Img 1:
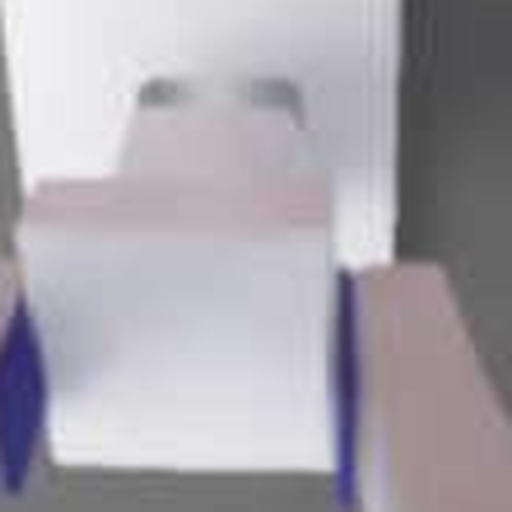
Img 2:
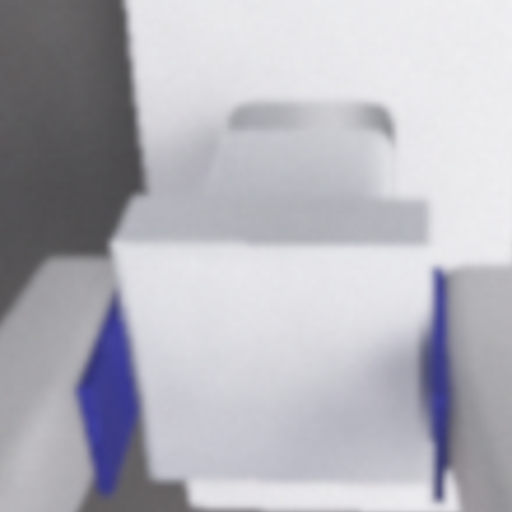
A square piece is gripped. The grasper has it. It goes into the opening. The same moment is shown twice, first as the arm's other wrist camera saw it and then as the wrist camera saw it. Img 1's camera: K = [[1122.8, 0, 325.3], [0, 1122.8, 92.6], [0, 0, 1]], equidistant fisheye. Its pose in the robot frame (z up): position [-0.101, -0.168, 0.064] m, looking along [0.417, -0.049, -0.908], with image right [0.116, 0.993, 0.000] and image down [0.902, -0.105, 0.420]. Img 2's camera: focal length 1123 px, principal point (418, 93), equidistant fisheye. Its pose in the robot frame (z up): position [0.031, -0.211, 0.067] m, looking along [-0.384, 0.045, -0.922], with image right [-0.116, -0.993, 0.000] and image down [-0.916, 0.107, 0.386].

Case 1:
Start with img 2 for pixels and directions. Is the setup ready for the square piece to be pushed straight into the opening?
Yes. It's lined up and straight, so slide it straight in.

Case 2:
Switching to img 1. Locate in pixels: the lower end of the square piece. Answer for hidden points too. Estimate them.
(214, 185)

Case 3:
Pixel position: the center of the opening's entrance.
(221, 153)

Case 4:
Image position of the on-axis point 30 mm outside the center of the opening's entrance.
(198, 283)

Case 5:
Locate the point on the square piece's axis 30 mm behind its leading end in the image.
(188, 330)

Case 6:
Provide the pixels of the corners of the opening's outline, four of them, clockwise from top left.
(132, 77), (303, 77), (304, 224), (145, 223)

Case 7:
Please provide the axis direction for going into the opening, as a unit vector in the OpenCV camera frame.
[0.00, -0.42, 0.91]

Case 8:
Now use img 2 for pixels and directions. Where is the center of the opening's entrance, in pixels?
(313, 176)

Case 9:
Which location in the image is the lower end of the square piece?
(308, 207)

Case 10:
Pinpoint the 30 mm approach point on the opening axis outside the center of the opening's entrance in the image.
(290, 301)

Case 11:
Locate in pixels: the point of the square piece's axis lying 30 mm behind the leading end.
(283, 347)

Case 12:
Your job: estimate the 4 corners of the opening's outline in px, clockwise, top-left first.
(226, 101), (394, 101), (396, 248), (237, 246)

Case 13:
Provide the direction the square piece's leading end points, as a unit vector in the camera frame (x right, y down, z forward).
[0.00, -0.39, 0.92]

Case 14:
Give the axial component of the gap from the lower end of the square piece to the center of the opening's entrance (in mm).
8.6 mm

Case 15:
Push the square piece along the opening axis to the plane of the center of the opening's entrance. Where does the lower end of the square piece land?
(313, 176)

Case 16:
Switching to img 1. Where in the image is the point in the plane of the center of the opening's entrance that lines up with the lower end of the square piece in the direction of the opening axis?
(220, 153)
